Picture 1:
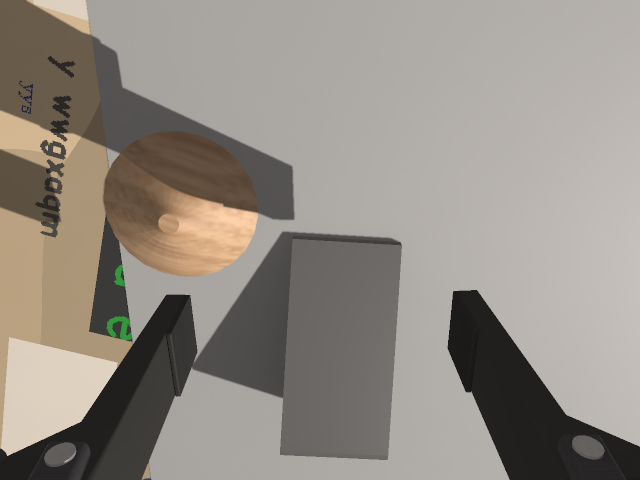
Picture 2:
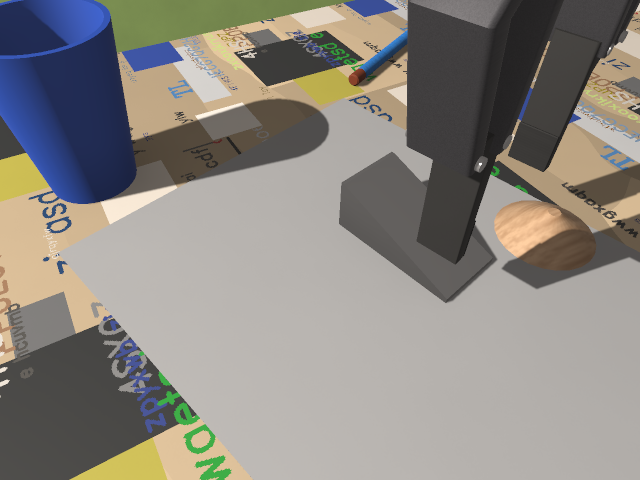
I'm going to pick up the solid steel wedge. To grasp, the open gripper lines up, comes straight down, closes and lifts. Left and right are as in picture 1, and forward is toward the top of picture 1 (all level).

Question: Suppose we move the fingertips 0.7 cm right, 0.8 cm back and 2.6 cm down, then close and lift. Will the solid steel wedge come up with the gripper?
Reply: No.

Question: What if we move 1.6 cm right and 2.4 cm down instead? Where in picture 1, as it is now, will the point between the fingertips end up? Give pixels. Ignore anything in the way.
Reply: (371, 282)

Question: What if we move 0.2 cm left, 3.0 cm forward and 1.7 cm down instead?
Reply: (314, 199)

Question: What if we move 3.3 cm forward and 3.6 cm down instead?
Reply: (321, 172)

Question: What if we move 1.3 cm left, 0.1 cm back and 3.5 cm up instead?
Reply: (261, 411)

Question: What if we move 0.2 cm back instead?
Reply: (322, 329)

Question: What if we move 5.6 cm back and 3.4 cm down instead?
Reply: (321, 400)
